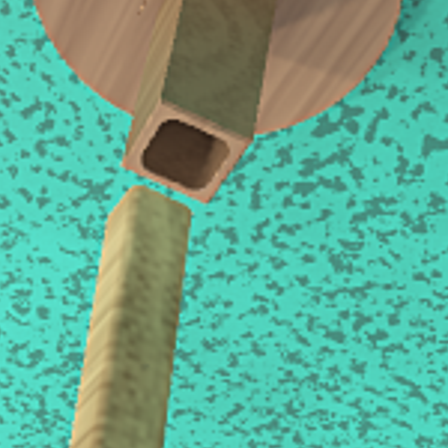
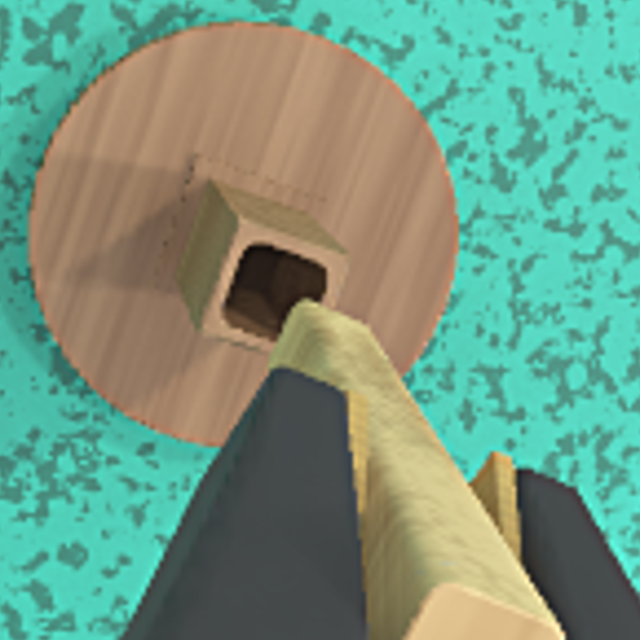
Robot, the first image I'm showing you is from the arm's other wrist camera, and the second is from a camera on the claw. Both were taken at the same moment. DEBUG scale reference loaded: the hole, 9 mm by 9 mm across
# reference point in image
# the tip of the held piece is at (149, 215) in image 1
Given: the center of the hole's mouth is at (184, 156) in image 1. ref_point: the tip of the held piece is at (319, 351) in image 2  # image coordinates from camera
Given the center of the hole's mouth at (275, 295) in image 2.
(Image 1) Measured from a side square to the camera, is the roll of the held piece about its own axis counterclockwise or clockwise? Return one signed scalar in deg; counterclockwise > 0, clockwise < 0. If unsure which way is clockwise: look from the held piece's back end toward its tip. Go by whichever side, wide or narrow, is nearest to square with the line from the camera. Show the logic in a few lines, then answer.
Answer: Across its tip, its midline runs from (118, 201) to (179, 229)
Square to the camera, that would run from (114, 210) to (183, 220)
So it's rolled about 23° clockwise
=> -23
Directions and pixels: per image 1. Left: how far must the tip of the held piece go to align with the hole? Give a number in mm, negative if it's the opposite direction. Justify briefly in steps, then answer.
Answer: Tip at (149, 215), hole at (184, 156)
Gap along the axis ≈ 12.6 mm
Pushed straight in, it lands at (166, 136)
Its miss has a component of 21.8 px left
Scale that way ≈ 8.37 px/mm
Offset = 21.8 / 8.37 = 2.6 mm
=> -2.6
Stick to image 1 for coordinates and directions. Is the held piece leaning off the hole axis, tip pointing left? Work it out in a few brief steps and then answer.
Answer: Tip at (149, 215)
30 mm back along its center line: (117, 439)
If it were straight, that would be at (101, 435)
The difference has a component of 16.1 px right
At about 9.82 px/mm, that's 16.1 / 9.82 = 1.6 mm
Its back end leans asin(1.6 / 30) = 3° that way, so its tip points left
=> yes
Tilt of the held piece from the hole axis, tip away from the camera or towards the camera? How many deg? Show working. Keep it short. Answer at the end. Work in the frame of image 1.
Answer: If it were straight, the held piece would be seen about 47° from end-on
It's seen about 48° from end-on
Its back end leans 48 - 47 = 1° away from the camera, so its tip points towards the camera
=> 1 deg towards
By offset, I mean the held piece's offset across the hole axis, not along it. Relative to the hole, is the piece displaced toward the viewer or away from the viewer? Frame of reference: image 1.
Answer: Toward the viewer
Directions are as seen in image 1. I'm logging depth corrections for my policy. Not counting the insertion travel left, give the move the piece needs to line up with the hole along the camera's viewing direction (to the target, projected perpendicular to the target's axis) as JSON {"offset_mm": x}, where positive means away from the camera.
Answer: {"offset_mm": 2.5}
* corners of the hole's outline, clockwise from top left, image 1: (166, 114), (235, 146), (201, 194), (136, 165)
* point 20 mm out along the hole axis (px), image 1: (158, 284)
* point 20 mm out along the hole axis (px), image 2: (305, 341)
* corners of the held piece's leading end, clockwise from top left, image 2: (298, 294), (376, 329), (339, 405), (261, 372)
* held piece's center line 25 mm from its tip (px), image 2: (352, 420)
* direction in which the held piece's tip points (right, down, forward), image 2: [-0.14, -0.27, 0.95]
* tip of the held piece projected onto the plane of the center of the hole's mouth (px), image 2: (299, 321)
